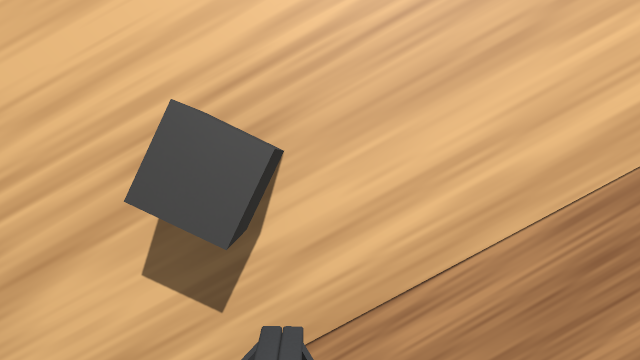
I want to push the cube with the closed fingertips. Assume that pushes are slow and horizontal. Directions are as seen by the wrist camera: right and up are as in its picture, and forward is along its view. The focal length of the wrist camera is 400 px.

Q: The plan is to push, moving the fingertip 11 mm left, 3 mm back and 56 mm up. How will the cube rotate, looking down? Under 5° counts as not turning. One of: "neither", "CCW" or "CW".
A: CCW
